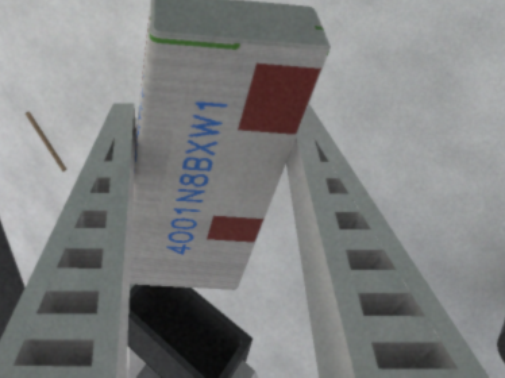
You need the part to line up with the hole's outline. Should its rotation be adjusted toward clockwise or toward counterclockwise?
It should be adjusted toward clockwise.
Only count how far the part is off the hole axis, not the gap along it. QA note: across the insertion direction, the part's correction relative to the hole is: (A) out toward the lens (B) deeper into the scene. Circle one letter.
A
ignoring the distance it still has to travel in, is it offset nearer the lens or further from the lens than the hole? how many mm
further from the lens, 5.6 mm
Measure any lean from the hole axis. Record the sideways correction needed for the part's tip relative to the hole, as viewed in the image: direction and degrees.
Right, 7°
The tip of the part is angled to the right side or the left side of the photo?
It is angled to the left side.
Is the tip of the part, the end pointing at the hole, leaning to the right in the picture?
No
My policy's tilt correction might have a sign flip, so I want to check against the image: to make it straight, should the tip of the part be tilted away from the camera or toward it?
The tip should be tilted away from the camera.
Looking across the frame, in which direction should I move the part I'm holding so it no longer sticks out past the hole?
To the right.
